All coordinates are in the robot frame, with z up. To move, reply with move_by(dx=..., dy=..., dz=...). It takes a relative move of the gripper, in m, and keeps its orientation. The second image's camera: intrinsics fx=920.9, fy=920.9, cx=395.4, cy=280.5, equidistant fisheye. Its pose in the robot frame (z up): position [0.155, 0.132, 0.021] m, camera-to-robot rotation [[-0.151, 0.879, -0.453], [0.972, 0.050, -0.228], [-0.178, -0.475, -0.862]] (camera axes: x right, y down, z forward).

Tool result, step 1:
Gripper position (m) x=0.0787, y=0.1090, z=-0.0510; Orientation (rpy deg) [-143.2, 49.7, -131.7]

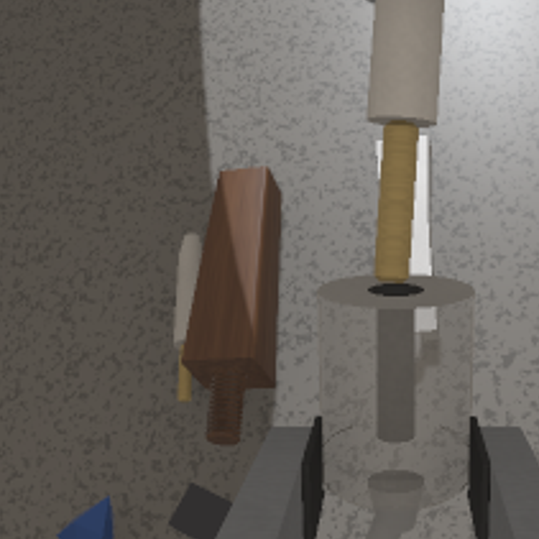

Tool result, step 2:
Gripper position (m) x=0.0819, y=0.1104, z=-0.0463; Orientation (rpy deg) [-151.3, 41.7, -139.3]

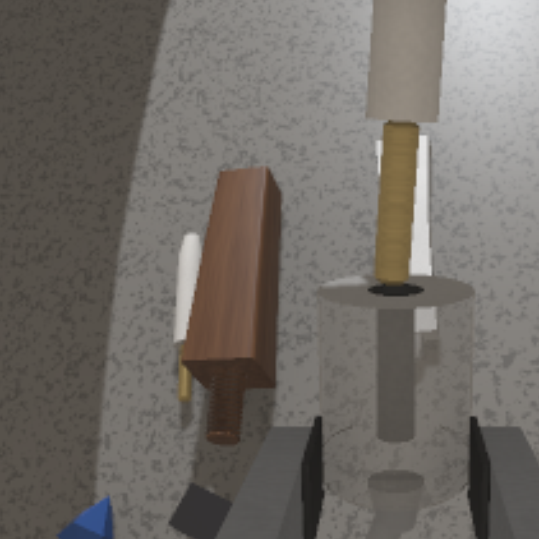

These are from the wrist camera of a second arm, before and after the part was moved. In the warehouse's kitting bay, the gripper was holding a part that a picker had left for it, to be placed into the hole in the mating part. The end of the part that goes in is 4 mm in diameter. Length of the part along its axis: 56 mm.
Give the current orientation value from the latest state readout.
[-151.3, 41.7, -139.3]
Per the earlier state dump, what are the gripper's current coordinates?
x=0.0819, y=0.1104, z=-0.0463
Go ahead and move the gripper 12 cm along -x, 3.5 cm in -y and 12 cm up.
move_by(dx=-0.1200, dy=-0.0350, dz=0.1200)
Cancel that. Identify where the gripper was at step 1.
x=0.0787, y=0.1090, z=-0.0510
